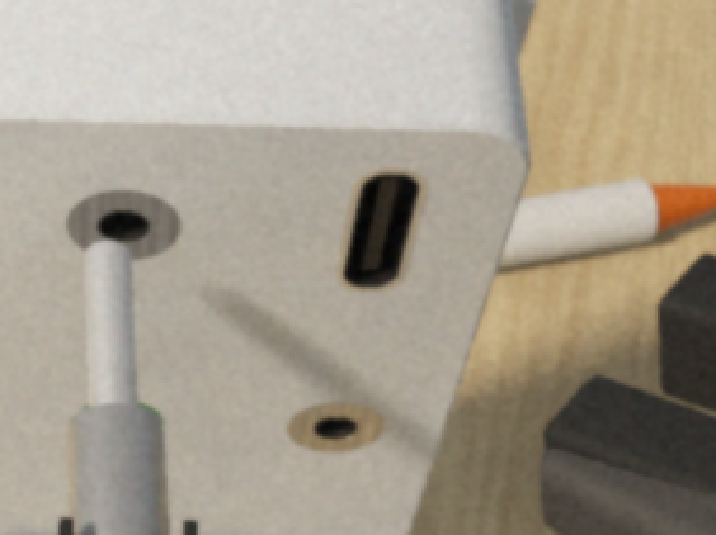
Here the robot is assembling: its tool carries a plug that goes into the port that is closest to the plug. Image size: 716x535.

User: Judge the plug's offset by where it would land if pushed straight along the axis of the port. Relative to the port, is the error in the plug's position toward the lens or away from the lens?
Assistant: Toward the lens
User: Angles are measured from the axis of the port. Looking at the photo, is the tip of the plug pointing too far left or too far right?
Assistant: It's pointing too far left.
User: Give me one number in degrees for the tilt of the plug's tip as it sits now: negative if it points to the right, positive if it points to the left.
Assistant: +3.3°
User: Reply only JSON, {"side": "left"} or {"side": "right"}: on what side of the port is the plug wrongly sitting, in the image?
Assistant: {"side": "left"}
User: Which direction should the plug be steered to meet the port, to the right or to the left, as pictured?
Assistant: It should be steered to the right.
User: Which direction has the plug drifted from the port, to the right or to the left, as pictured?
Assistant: It has drifted to the left.
